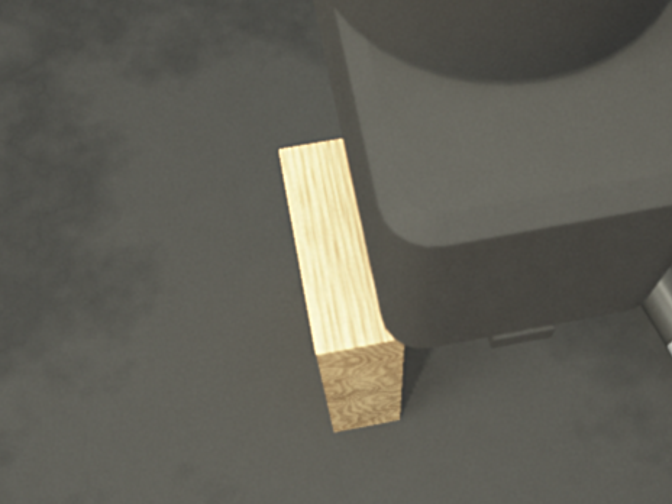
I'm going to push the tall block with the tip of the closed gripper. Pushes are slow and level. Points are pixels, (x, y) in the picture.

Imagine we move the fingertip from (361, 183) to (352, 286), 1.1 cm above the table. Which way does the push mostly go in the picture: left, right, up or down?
down

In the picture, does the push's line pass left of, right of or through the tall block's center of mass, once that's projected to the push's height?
Through it

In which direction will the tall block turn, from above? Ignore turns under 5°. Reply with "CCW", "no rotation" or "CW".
no rotation
